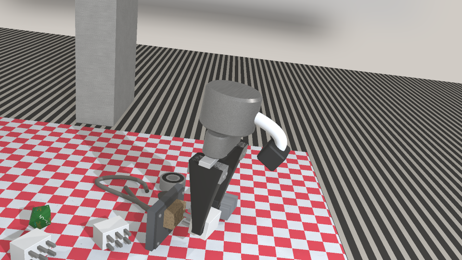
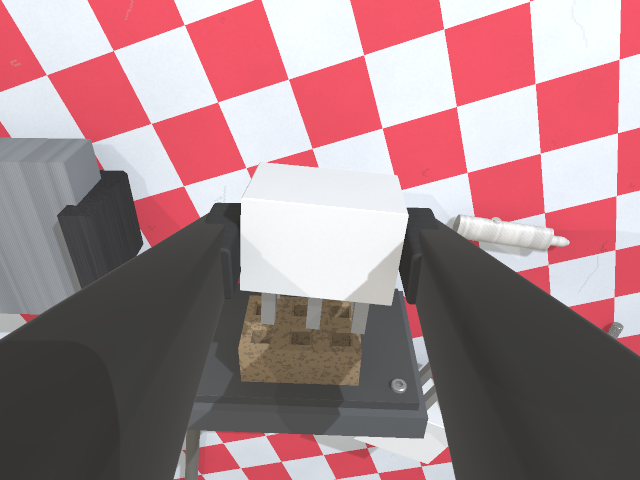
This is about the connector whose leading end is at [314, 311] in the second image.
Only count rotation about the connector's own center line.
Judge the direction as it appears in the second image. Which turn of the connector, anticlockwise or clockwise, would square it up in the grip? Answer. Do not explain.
Anticlockwise

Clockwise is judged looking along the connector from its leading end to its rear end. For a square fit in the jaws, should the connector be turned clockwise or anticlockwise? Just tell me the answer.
Clockwise
